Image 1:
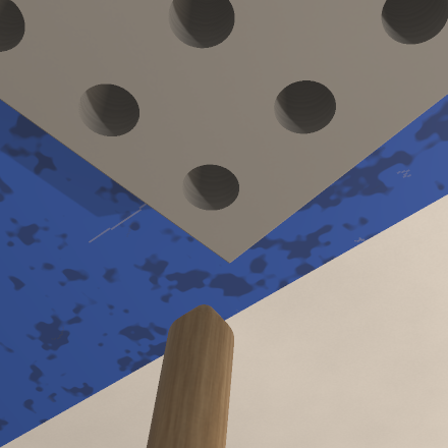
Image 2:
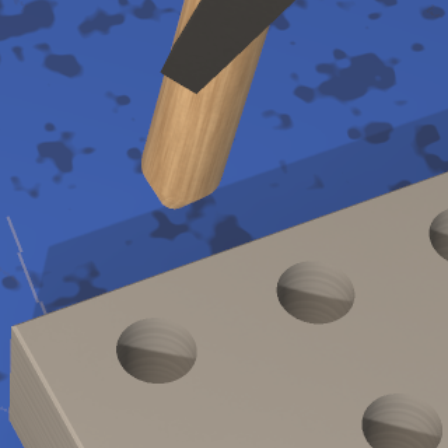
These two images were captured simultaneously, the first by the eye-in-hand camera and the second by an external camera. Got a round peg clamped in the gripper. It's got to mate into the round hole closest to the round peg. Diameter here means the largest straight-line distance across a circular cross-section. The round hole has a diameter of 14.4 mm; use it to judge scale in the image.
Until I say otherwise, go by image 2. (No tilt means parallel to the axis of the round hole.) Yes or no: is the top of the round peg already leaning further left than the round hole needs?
no
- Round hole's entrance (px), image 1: (210, 188)
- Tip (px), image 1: (204, 312)
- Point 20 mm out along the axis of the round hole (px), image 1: (207, 239)
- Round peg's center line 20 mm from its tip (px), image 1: (195, 381)
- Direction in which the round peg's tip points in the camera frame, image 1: [0.06, -0.52, 0.85]
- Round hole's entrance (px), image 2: (156, 350)
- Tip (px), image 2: (172, 198)
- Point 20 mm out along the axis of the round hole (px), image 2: (163, 283)
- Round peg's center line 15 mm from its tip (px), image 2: (189, 140)
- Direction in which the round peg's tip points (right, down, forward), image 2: [-0.22, 0.58, 0.78]
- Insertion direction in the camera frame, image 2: [-0.10, 0.59, 0.80]
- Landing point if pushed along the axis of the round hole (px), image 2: (157, 352)
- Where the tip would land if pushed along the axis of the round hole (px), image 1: (212, 187)
